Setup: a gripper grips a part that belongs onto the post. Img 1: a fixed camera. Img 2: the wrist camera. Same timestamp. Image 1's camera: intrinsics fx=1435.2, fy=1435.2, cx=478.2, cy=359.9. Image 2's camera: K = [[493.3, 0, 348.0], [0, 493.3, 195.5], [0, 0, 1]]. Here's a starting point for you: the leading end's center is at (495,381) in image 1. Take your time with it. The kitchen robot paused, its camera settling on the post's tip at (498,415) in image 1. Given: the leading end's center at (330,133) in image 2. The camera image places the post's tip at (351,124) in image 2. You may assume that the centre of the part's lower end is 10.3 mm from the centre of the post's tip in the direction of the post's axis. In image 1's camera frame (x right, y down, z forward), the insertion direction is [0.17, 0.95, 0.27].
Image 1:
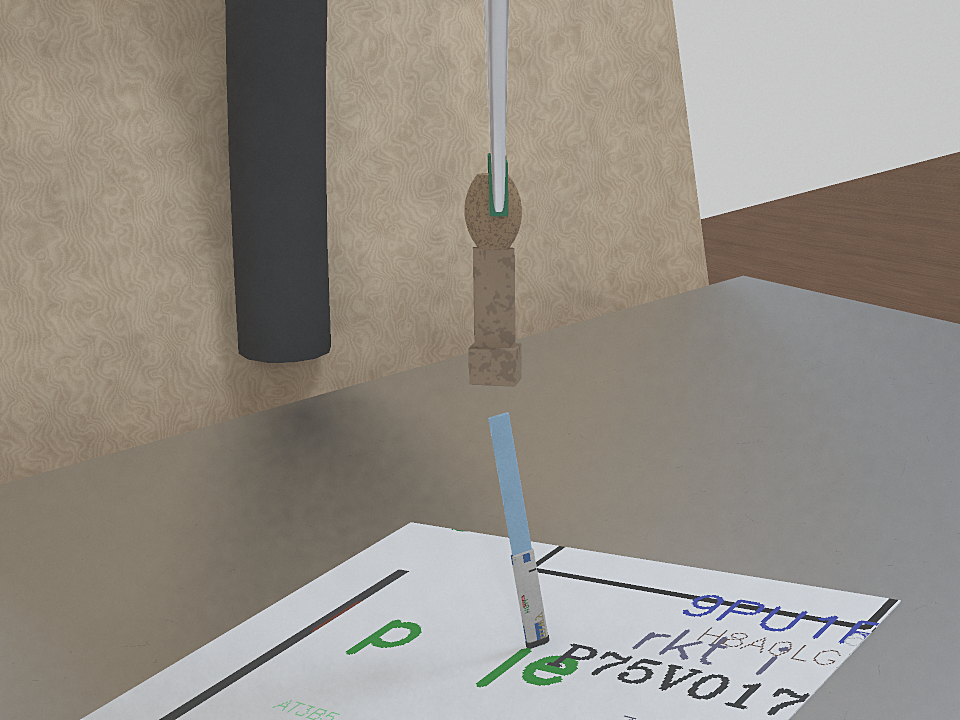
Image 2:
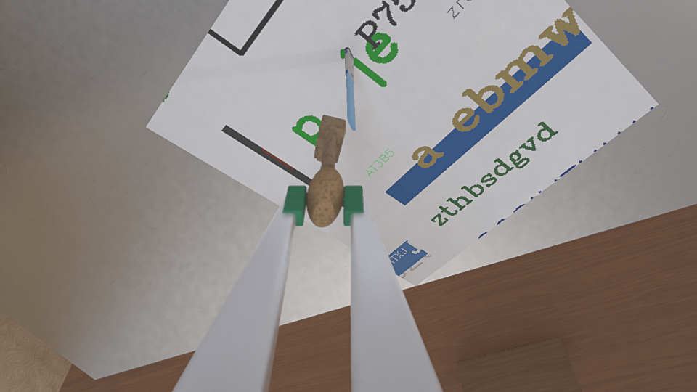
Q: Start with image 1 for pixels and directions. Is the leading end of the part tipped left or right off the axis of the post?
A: left
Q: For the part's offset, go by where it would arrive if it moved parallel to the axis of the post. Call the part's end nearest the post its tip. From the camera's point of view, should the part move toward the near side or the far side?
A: Toward the near side.
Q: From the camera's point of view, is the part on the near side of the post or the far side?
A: The far side.
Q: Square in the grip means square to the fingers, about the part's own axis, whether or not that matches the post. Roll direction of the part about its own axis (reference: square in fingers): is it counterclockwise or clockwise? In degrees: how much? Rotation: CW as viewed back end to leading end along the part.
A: 13.9 degrees clockwise
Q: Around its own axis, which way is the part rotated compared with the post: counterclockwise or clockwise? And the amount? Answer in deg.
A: 36.7 degrees clockwise
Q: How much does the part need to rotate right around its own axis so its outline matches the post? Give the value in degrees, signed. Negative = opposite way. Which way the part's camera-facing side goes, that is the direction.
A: 36.7
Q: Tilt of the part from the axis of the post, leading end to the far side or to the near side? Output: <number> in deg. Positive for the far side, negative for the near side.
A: -0.6
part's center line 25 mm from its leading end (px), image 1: (494,319)
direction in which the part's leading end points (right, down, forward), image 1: [0.02, 0.97, 0.25]
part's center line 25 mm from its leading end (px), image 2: (328,153)
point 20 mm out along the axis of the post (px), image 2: (352,144)
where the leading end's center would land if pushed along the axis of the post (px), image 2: (330,123)
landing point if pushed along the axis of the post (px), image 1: (499,406)
